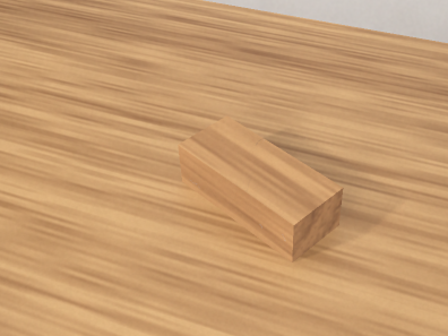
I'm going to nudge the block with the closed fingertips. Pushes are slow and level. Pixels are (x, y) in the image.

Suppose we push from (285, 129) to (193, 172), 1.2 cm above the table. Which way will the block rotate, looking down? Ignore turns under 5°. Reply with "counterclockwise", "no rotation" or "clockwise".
counterclockwise
